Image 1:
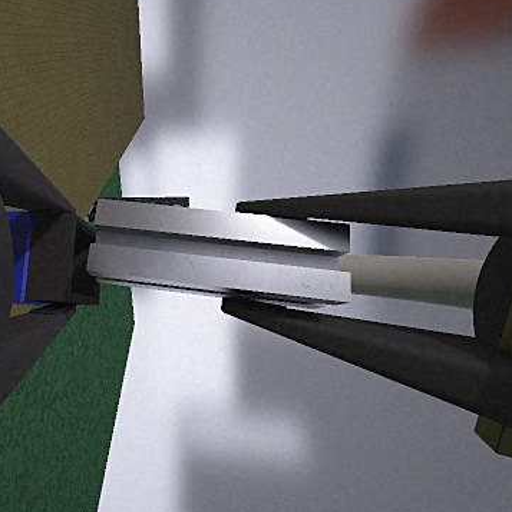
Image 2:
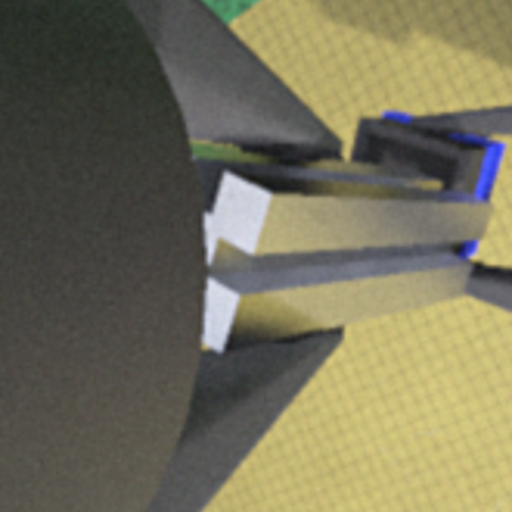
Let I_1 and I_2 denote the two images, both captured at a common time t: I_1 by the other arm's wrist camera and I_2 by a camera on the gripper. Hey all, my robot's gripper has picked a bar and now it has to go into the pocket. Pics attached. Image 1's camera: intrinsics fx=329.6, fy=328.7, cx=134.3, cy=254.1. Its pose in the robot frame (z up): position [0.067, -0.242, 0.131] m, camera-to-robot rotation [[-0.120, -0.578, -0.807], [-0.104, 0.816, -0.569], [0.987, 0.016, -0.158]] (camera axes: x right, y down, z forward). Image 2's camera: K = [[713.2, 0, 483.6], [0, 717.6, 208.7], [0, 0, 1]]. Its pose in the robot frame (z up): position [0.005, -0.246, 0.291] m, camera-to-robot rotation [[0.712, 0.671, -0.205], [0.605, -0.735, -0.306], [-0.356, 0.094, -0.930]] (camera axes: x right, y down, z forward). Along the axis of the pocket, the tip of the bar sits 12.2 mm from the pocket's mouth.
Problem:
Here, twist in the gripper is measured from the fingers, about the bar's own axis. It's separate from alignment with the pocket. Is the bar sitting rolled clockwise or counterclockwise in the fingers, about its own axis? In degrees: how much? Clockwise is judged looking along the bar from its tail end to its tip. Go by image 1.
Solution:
Clockwise, 23°
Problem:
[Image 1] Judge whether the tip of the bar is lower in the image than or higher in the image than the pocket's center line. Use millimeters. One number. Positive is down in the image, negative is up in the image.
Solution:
-9
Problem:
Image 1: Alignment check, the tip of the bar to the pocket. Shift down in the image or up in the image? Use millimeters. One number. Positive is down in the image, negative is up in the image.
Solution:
9
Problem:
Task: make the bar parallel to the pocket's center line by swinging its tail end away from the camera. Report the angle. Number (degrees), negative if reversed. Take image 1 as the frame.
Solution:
-9
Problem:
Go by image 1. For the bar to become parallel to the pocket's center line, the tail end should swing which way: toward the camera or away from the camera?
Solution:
Toward
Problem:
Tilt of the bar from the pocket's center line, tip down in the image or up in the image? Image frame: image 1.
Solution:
Up
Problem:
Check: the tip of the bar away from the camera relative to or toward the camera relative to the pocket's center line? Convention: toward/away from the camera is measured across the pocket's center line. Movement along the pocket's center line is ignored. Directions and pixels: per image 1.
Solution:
Toward
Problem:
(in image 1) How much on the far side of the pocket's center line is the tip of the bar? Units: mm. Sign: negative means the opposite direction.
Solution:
-18
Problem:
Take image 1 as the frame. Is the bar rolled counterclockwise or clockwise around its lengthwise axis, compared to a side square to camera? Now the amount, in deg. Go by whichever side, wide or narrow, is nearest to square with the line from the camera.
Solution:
Clockwise, 15°
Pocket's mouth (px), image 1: (88, 263)
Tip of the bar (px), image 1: (98, 243)
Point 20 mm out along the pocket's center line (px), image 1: (126, 263)
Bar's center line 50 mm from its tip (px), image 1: (213, 256)
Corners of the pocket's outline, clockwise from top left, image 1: (78, 224), (100, 240), (97, 297), (72, 292)
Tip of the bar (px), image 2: (436, 232)
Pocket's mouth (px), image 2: (398, 192)
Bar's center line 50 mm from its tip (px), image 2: (340, 236)
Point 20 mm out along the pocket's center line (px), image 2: (373, 199)
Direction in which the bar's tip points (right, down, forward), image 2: [0.41, 0.01, 0.91]
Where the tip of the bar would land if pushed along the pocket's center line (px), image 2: (449, 227)
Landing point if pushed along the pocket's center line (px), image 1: (72, 244)
